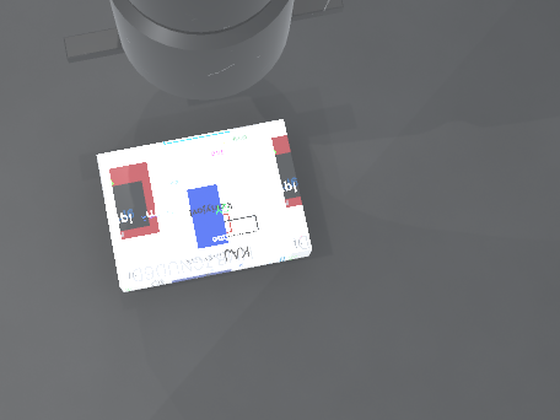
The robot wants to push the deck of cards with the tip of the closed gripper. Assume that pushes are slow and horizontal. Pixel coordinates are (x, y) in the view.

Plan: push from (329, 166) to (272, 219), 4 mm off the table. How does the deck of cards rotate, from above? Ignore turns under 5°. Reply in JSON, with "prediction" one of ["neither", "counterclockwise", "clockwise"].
{"prediction": "clockwise"}
